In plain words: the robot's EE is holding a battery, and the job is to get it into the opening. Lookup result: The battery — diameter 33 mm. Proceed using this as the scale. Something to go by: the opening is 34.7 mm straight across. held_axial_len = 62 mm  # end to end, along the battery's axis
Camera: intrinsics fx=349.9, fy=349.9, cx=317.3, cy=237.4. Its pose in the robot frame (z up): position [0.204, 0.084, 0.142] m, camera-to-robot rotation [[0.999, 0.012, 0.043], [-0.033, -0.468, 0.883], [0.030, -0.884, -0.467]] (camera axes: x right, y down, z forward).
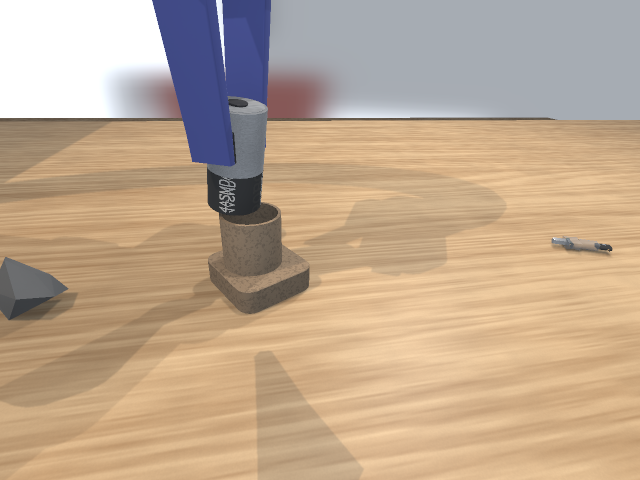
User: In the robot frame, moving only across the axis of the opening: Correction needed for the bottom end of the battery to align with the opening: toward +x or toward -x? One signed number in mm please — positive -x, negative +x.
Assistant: -10.5
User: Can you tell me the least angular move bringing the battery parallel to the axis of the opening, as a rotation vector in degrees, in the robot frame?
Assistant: [-7, -7, 0]
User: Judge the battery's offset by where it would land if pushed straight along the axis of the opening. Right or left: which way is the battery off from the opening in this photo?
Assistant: It's off to the left.
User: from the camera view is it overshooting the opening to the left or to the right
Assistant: to the left
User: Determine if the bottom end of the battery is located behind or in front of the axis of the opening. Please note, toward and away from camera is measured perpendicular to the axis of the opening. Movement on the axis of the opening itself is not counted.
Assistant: Behind
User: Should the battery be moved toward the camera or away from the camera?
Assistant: toward the camera
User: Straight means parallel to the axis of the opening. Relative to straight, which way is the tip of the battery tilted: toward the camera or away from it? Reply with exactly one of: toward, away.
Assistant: away
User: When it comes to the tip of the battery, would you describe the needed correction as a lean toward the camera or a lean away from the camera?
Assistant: Toward
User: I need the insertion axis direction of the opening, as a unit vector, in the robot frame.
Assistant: [0.00, 0.00, -1.00]
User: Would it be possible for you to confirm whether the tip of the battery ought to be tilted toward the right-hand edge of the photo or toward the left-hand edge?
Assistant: It ought to be tilted toward the right-hand edge.
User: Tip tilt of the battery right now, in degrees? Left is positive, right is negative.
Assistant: +6°
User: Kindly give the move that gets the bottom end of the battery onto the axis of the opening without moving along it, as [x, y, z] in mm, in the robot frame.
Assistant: [10.5, -6.0, 0.0]
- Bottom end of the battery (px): (234, 202)
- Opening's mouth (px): (250, 212)
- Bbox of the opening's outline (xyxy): [222, 202, 277, 224]
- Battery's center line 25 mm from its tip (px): (235, 166)
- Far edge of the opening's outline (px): (249, 202)
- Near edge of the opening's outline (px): (251, 224)
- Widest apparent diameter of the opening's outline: 56 px
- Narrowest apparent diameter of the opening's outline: 22 px
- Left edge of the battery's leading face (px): (207, 201)
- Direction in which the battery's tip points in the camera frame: [-0.16, 0.81, 0.56]
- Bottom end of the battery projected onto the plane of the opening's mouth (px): (235, 208)
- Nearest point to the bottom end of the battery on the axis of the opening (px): (249, 206)
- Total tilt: 10°
